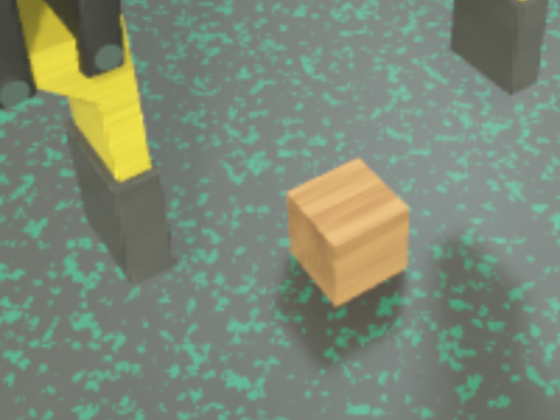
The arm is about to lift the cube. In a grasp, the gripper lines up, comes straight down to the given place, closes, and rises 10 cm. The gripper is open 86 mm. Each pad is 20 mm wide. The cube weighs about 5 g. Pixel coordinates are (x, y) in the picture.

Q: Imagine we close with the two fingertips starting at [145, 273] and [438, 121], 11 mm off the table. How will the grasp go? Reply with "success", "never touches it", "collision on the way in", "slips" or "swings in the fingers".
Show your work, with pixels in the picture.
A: Way in: clear.
The fingers overlap it by 10 mm from their tips.
Width at the pads: 19 mm
Once gripped, the pads press on it head-on.
Weight: about 5 g
Center of mass: [347, 230], 9 mm horizontally from the middle of where it's gripped
The pads can hold that.
Answer: success
